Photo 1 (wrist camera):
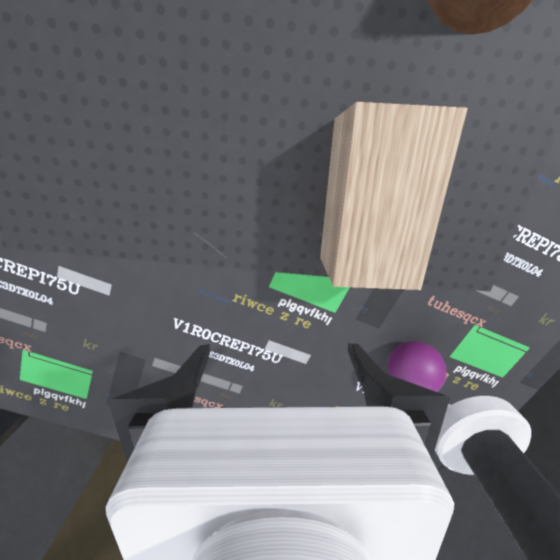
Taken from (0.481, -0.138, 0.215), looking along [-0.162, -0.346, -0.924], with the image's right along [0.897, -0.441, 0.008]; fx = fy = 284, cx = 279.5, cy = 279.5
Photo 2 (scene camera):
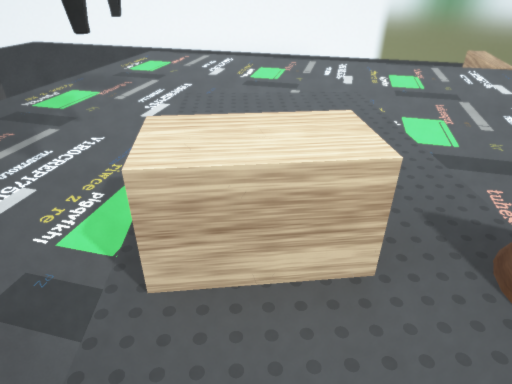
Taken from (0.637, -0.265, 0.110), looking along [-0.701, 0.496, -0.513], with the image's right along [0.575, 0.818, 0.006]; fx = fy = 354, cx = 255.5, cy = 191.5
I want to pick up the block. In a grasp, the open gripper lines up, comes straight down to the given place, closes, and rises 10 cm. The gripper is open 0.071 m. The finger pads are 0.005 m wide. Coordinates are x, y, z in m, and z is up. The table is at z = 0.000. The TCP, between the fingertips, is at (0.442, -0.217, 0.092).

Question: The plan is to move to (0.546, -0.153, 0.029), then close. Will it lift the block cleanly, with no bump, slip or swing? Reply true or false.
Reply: true

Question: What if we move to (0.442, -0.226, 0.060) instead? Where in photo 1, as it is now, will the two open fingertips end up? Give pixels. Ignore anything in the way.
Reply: (228, 327) and (340, 326)

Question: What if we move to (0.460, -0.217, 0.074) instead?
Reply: (243, 317) and (369, 316)

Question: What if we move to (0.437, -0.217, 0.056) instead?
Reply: (216, 316) and (327, 315)

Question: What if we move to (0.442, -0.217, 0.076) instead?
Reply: (216, 331) and (341, 330)

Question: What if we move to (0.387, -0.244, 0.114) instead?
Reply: (136, 452) and (275, 451)

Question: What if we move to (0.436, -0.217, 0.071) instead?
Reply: (208, 330) and (328, 328)

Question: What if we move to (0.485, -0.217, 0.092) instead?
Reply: (285, 315) and (428, 314)
